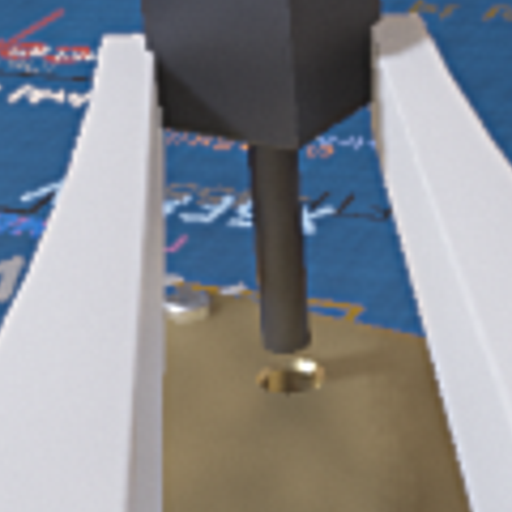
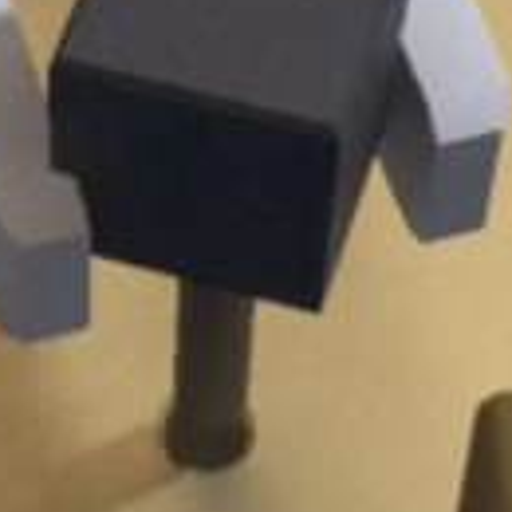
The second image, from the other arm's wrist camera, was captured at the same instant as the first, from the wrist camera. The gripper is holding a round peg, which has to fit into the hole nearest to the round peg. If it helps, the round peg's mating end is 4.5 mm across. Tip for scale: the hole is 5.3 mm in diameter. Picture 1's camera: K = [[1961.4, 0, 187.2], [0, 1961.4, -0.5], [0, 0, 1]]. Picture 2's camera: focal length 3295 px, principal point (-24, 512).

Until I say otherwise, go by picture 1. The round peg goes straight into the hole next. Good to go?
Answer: Yes. It's lined up and straight, so push it straight in.
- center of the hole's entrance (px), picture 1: (290, 377)
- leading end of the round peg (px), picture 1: (286, 342)
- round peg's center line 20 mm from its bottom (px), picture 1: (271, 138)
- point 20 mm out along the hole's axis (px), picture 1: (276, 174)
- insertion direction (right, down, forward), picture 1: [0.08, 0.96, 0.28]
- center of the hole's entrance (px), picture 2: (204, 429)
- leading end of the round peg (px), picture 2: (209, 398)
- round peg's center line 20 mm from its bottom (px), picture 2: (222, 202)
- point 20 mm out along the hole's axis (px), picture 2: (216, 240)
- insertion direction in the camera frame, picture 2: [0.03, 0.51, 0.86]
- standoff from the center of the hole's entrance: 3.5 mm
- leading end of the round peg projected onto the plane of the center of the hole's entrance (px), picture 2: (207, 429)
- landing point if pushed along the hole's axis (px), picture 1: (288, 377)
